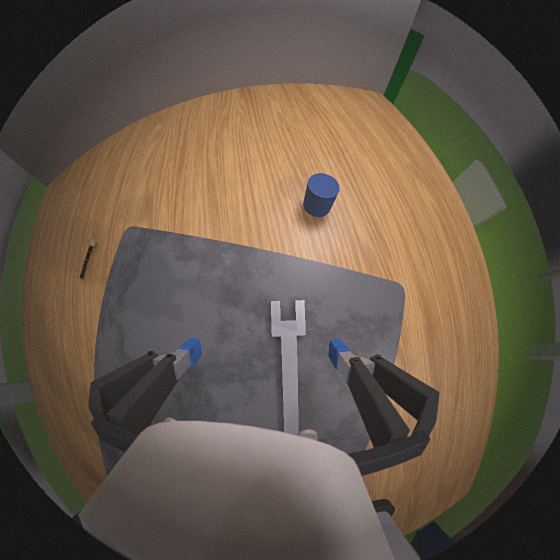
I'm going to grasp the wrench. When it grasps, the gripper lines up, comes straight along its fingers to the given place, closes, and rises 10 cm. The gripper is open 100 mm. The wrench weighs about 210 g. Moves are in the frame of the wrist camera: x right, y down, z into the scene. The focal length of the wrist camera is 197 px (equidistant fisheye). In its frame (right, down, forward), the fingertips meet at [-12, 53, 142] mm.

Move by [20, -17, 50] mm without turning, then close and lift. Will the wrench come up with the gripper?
Yes.

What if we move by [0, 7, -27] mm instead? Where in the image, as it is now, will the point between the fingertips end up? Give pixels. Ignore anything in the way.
[260, 374]

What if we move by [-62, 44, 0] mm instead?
[194, 390]

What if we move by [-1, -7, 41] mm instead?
[265, 328]
